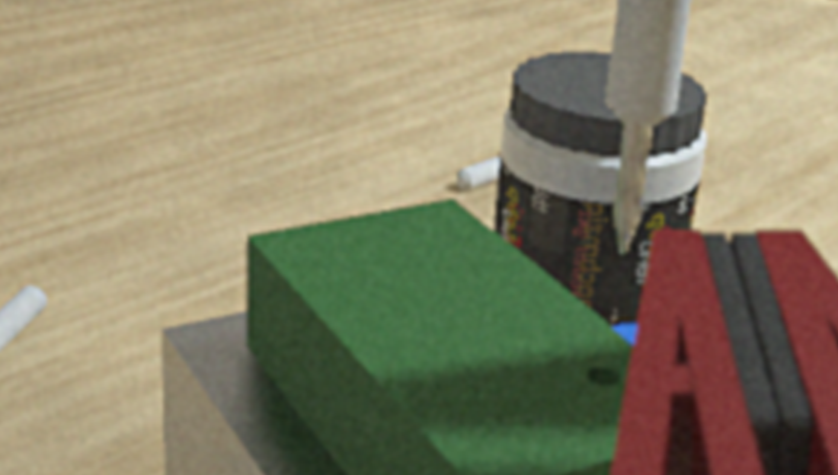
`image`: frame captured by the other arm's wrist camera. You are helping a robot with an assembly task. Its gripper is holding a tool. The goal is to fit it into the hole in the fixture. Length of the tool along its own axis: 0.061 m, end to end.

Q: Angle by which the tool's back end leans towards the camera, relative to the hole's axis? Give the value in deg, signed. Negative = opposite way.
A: -4

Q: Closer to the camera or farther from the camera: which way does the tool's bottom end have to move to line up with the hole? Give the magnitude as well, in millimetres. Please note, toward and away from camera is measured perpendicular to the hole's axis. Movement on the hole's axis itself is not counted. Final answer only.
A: Farther, 1.4 mm

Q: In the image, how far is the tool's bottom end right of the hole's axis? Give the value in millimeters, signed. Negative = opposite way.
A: 0.3

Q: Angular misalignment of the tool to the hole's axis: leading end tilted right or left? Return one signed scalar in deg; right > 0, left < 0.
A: 1

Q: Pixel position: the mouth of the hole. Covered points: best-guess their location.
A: (603, 376)

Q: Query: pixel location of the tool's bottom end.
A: (622, 252)

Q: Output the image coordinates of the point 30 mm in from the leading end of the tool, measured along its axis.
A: (650, 26)

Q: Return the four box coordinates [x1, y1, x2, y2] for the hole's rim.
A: [586, 366, 621, 386]

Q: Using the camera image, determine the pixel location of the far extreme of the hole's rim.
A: (604, 367)

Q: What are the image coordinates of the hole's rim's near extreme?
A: (602, 385)

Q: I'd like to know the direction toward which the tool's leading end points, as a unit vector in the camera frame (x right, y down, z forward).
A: [-0.09, 0.93, 0.35]

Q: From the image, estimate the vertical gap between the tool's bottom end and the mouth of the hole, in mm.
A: 19.8 mm

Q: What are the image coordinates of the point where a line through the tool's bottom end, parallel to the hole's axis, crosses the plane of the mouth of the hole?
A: (605, 382)
